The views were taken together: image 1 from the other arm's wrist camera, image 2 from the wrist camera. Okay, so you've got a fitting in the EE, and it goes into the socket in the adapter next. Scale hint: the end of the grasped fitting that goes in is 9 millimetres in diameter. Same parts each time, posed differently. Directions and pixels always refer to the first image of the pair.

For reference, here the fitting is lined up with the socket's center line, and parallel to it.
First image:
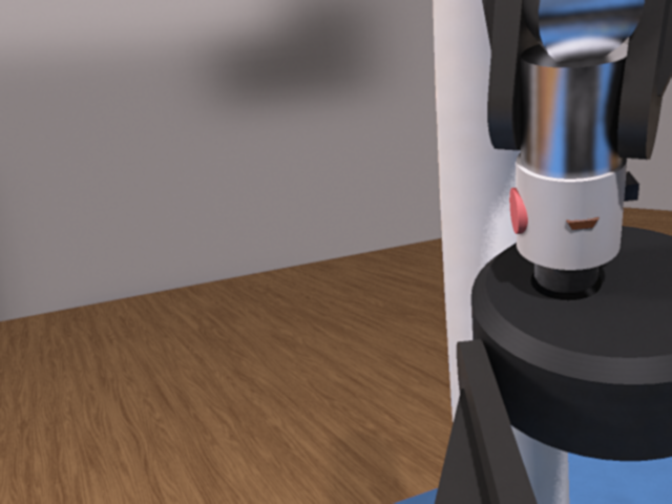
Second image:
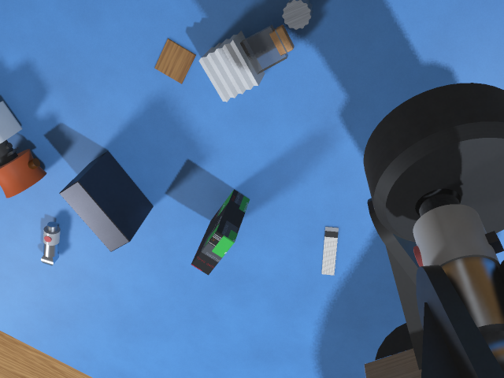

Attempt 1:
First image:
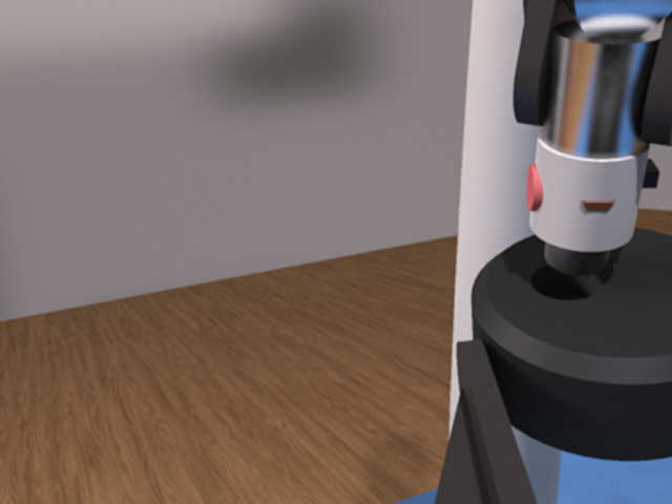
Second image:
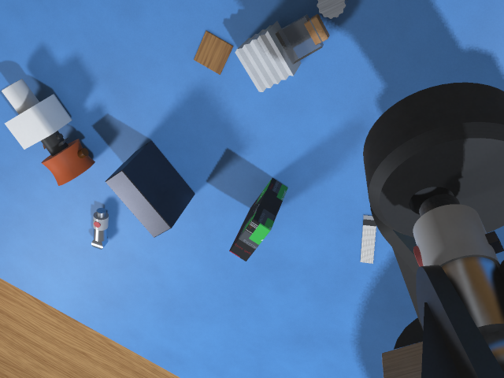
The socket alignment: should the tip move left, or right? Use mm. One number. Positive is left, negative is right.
1.3

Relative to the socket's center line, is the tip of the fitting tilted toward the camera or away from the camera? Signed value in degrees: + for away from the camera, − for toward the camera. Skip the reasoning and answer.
0

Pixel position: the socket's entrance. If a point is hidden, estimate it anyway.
(565, 281)

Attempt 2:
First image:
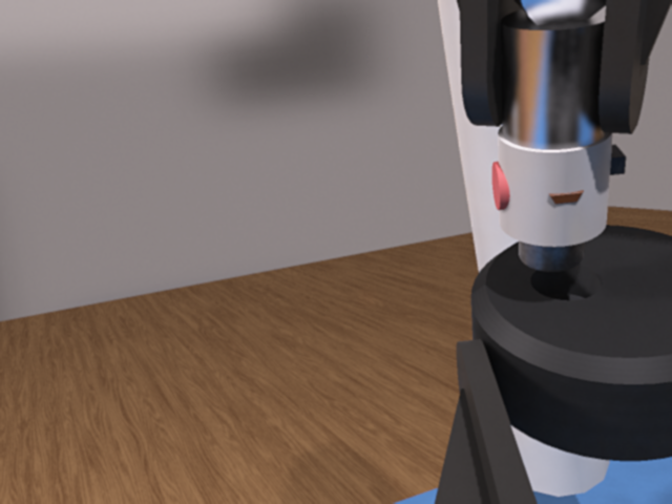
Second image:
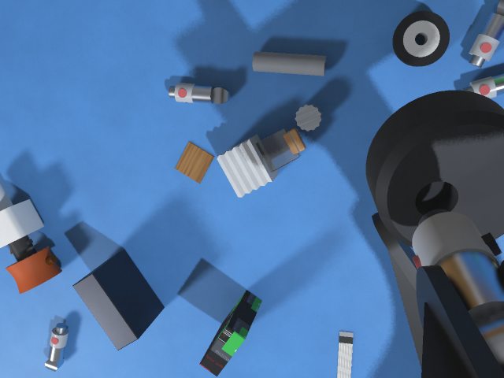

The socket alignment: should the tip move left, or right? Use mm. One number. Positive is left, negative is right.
-2.2

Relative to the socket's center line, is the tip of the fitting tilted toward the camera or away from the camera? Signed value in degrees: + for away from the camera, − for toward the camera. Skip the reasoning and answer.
0

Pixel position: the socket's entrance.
(565, 281)
